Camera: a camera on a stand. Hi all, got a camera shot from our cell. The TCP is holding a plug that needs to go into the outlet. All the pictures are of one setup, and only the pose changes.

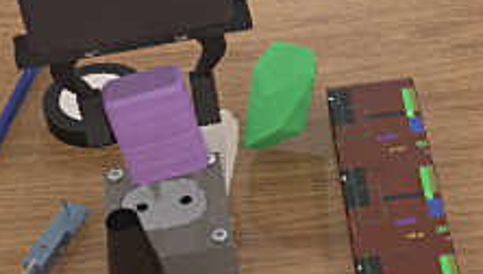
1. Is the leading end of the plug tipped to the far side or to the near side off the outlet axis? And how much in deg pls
0°
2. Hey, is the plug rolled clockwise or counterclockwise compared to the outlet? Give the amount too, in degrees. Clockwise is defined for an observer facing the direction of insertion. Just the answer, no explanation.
2° counterclockwise

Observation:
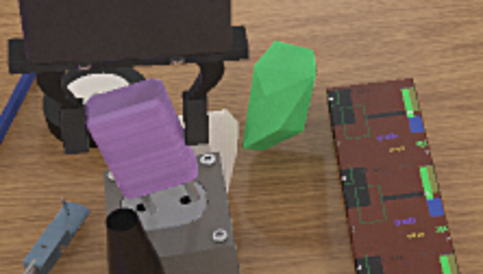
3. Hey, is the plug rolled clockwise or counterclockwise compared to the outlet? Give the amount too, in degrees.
0°

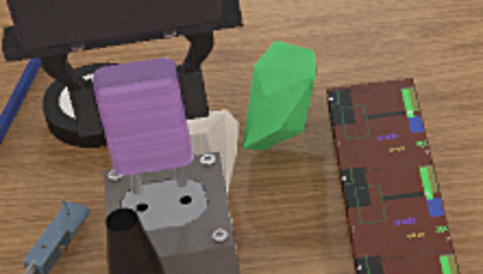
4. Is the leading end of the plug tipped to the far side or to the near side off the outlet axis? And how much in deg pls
0°
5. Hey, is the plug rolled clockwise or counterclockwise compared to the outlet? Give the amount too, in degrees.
0°

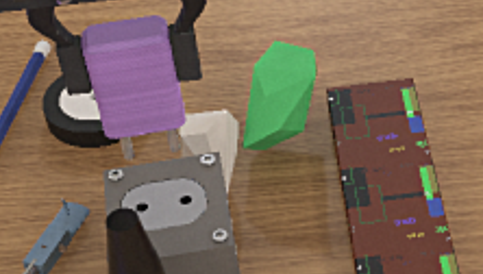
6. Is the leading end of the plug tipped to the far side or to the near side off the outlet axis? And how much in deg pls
0°
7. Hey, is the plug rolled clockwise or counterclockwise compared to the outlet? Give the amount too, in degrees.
0°

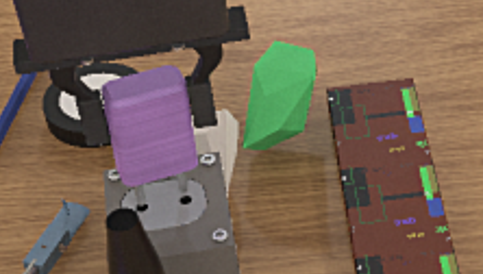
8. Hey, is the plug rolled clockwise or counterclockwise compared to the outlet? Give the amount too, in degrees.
13° counterclockwise

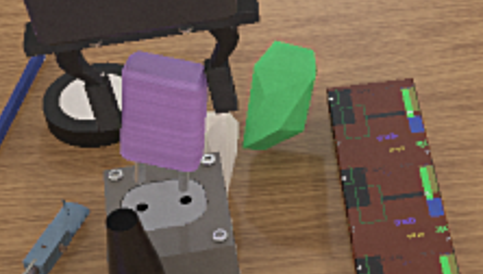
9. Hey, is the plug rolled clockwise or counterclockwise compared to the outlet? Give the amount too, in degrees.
19° clockwise

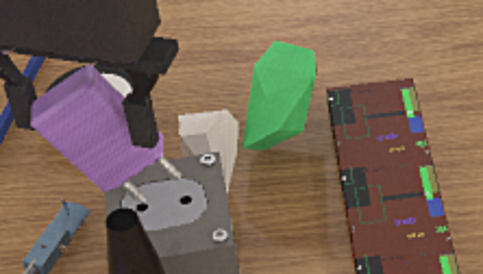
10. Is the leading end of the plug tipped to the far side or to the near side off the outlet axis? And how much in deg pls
9° to the near side
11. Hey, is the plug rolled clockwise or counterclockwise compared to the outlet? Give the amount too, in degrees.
0°

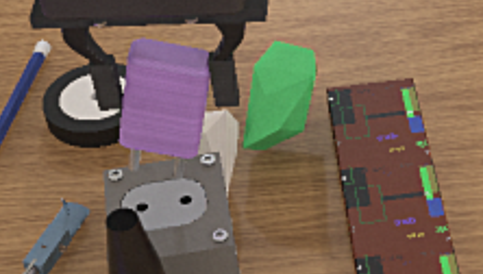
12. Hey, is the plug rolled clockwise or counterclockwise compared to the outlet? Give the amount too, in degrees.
13° clockwise
